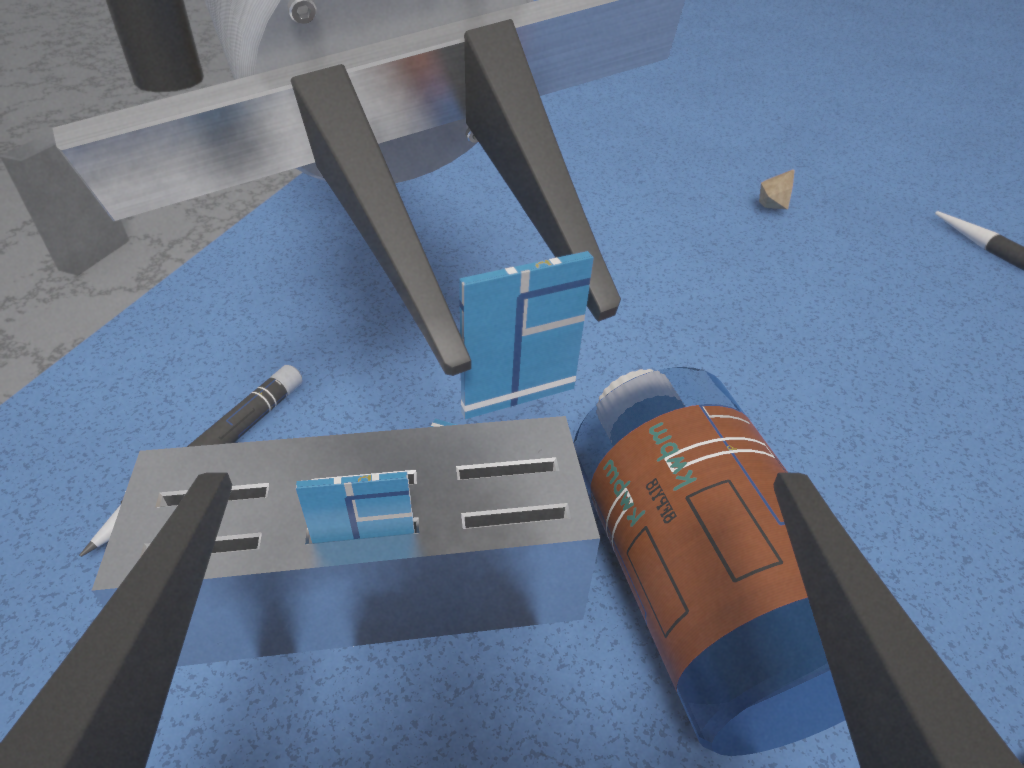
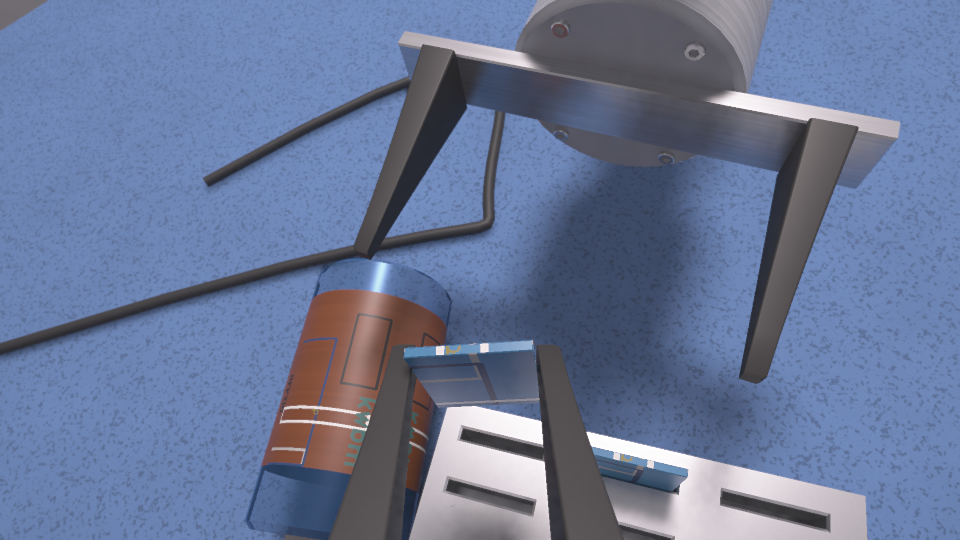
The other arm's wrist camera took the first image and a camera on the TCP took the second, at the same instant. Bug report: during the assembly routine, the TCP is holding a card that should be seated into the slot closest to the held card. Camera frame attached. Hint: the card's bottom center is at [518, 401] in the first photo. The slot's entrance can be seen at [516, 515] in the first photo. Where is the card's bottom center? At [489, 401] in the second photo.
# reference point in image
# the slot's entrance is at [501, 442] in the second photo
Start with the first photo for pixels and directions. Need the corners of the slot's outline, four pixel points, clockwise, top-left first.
[464, 515], [565, 505], [568, 516], [465, 526]
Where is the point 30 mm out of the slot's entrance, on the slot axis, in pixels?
[521, 431]
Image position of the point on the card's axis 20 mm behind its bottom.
[524, 322]
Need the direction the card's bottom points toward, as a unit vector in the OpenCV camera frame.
[-0.03, 0.72, 0.69]
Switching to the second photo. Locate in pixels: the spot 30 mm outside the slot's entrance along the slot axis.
[489, 416]
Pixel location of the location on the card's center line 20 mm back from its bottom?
[476, 371]
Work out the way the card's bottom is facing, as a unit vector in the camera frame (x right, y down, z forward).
[0.15, 0.49, 0.86]
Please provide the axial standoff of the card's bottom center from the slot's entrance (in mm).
40.4
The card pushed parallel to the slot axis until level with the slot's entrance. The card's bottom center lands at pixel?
[505, 439]
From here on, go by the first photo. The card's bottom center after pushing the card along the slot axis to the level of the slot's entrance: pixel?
[512, 520]
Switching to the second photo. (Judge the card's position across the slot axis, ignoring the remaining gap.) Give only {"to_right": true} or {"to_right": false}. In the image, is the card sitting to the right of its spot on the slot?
{"to_right": true}
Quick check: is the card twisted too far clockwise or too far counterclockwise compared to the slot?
counterclockwise
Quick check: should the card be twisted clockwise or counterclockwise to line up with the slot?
clockwise
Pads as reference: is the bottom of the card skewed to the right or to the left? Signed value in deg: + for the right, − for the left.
8.5
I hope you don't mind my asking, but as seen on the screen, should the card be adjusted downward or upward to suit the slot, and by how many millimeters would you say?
Downward, 0.9 mm
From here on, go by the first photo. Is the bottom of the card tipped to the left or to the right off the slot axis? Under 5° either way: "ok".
ok
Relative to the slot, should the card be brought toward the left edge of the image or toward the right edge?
It should be brought toward the right edge.
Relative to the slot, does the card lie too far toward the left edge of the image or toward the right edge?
It lies too far toward the left edge.
